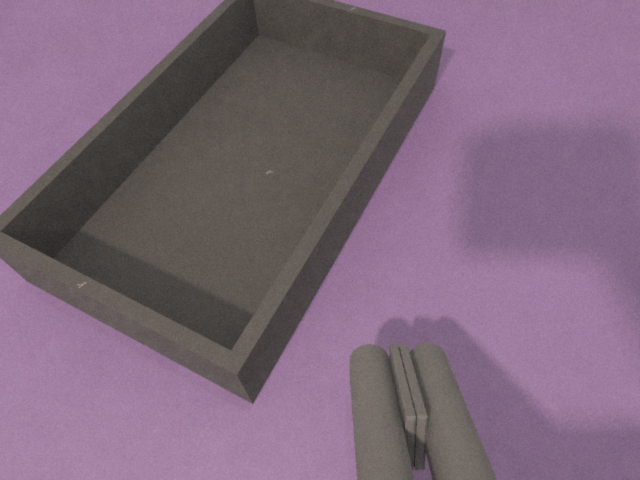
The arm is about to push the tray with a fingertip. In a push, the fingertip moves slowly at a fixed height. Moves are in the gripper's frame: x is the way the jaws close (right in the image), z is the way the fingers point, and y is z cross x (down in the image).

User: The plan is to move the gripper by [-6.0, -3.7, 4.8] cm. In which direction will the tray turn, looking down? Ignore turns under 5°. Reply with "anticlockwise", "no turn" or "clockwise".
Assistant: clockwise

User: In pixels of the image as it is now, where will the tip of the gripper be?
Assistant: [170, 163]

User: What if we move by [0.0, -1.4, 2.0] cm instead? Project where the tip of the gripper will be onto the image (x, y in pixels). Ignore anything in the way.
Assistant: [388, 271]

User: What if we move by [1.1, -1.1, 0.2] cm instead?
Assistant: [449, 316]

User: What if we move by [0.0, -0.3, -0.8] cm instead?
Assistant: [402, 377]

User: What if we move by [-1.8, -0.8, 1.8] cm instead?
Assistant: [315, 296]

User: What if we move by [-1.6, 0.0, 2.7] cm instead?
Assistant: [325, 310]
